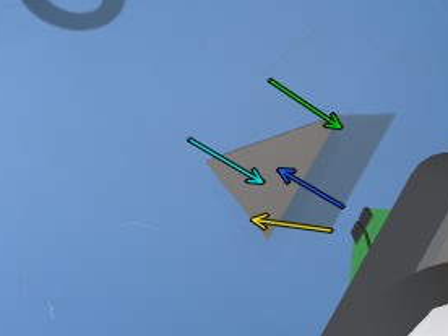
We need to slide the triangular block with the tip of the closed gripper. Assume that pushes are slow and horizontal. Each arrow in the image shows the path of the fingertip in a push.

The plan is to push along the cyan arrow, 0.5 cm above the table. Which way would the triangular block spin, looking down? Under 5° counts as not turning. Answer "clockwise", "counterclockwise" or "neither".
counterclockwise
